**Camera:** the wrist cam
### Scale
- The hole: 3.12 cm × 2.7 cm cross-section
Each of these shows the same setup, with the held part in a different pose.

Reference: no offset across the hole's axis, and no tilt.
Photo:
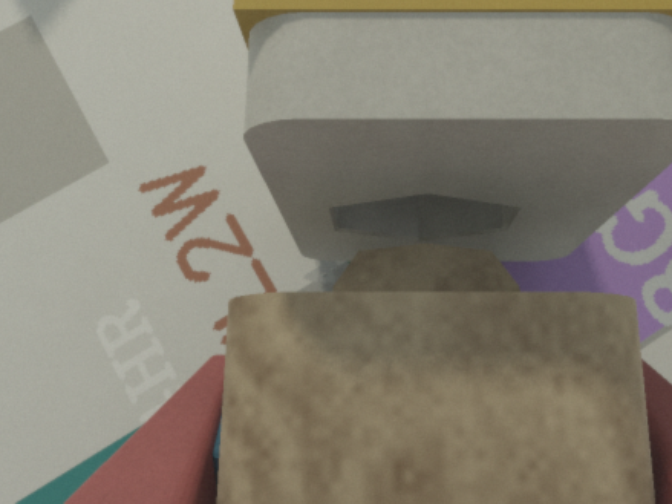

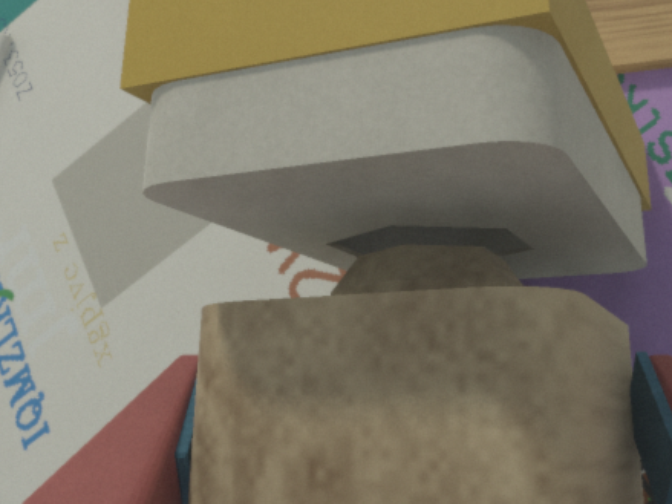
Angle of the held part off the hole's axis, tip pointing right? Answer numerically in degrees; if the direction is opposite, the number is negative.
0
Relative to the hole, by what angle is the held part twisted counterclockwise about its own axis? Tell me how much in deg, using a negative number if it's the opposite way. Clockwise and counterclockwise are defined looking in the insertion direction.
0
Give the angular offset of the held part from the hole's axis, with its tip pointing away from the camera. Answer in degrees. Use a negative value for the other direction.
0
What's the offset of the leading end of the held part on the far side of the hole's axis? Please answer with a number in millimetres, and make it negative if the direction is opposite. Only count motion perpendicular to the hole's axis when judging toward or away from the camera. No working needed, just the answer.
0.0
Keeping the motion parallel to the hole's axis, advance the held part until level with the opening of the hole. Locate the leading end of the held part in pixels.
(431, 246)

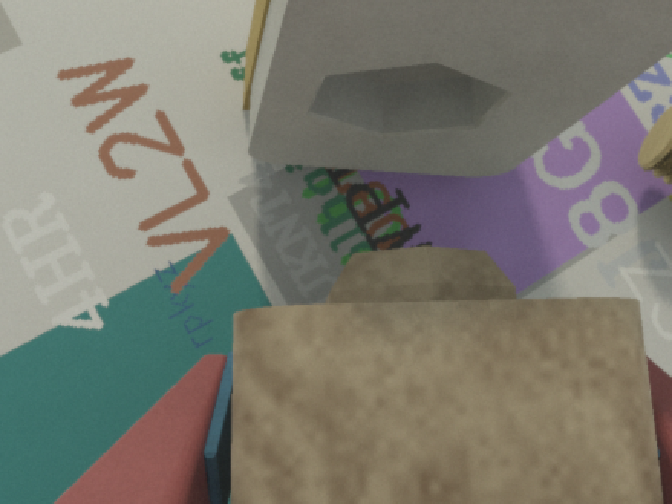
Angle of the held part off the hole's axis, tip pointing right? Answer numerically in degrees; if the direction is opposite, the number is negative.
-2
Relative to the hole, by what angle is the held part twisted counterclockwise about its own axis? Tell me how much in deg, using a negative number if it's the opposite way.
7
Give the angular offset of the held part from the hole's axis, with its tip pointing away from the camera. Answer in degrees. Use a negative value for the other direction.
-2
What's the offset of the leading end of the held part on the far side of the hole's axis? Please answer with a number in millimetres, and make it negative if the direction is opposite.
7.9
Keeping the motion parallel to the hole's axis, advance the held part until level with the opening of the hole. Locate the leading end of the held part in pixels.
(412, 122)

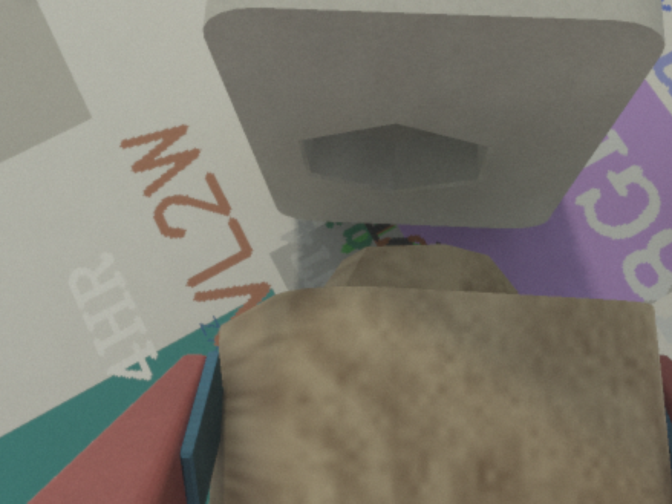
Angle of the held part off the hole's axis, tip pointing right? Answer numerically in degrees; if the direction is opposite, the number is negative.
-2
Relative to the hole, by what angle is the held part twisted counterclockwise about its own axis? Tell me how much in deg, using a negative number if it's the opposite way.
-20
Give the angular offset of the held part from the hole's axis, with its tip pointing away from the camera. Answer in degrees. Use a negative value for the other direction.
-2
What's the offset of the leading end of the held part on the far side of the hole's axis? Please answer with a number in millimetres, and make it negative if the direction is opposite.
4.8
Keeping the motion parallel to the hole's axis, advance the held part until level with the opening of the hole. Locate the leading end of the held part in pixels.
(417, 173)

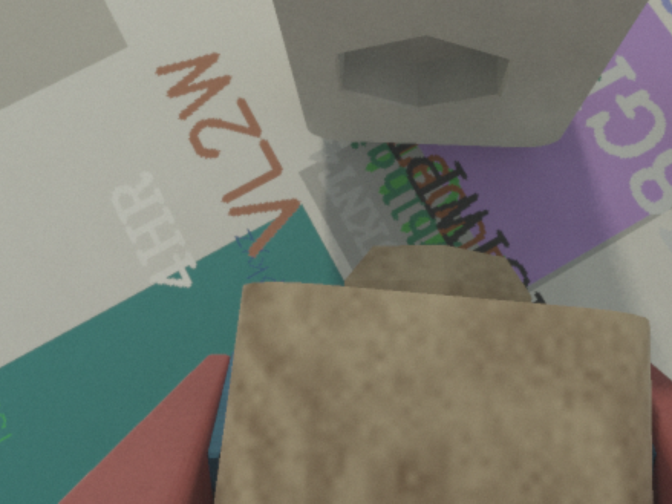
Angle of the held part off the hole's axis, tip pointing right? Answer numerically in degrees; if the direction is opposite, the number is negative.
3
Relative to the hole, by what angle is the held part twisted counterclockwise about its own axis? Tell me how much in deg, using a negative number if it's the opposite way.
-2
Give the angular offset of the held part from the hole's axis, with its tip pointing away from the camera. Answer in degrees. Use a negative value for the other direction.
0
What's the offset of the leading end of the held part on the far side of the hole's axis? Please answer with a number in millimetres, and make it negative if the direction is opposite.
-1.2
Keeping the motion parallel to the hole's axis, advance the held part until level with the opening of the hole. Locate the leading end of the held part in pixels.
(439, 74)

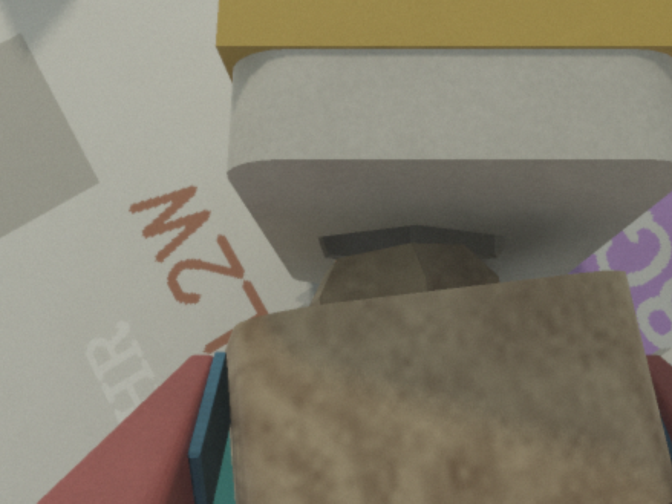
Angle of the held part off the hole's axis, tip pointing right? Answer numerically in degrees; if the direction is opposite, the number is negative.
-8
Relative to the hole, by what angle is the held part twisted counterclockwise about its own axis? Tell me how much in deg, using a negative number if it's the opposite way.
-12
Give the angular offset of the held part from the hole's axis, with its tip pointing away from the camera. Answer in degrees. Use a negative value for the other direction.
-1
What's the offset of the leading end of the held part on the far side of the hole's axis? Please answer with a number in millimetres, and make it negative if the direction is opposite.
-0.1
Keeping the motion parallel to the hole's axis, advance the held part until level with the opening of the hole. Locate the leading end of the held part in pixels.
(393, 248)

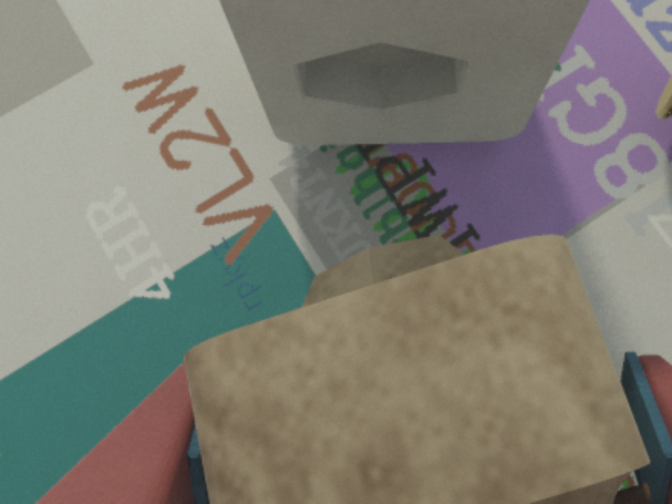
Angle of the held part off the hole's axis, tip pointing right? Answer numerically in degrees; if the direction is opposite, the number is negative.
-14
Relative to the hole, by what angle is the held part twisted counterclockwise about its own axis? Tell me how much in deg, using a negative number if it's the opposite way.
11
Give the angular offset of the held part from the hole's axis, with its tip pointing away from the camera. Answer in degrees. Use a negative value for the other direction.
5
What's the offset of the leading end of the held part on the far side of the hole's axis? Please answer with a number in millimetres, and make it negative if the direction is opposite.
-3.2
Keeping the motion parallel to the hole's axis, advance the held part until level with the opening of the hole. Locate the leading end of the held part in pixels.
(379, 74)

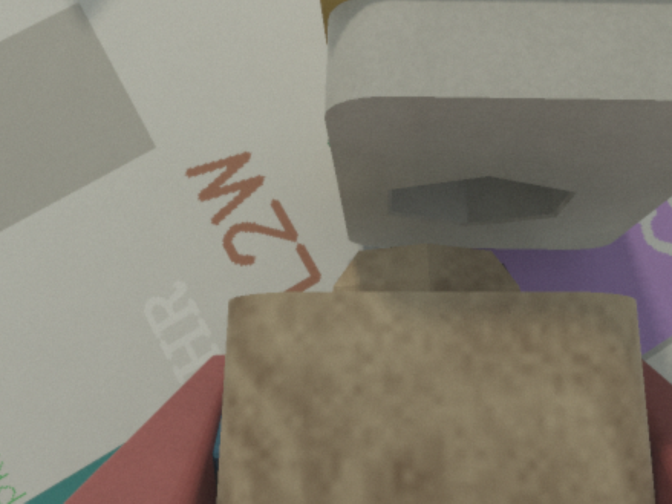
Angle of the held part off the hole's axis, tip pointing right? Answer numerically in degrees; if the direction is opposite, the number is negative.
-1
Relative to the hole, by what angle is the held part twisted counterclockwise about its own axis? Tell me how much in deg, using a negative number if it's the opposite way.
0
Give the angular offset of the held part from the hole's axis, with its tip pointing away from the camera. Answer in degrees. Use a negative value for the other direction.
0
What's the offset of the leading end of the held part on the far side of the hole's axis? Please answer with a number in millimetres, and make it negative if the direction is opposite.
-2.5
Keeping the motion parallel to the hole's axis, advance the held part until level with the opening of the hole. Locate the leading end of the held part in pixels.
(423, 200)
